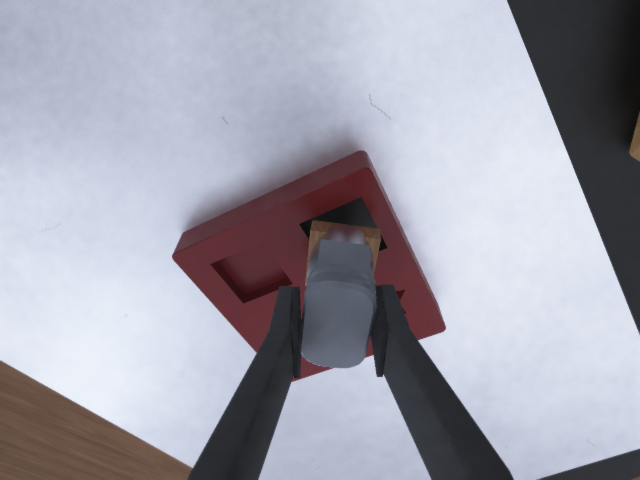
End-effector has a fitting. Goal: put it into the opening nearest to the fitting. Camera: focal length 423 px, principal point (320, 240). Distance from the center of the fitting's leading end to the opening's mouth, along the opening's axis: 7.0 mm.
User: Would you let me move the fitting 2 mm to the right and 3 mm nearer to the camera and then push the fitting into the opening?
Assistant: Not yet. Swing the fitting's rear end 5 degrees to the right and 4 degrees further from the camera, pivoting on its tip. Twist it 32 degrees anticlockwise, as seen from its rear end. Then make that move, and guide it straight in.
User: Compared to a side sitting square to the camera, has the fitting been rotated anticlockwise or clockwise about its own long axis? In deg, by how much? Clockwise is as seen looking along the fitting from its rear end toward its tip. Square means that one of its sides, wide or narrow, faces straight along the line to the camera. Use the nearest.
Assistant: 3 degrees clockwise
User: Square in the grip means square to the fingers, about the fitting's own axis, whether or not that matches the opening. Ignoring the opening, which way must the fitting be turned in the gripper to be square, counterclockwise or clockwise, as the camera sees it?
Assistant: It must be turned counterclockwise in the gripper.
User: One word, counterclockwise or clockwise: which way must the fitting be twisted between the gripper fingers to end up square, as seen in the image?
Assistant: counterclockwise
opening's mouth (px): (344, 236)
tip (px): (342, 250)
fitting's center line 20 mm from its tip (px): (340, 278)
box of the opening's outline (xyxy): [298, 196, 387, 271]
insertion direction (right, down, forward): [-0.01, -0.58, 0.82]
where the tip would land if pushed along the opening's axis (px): (341, 241)
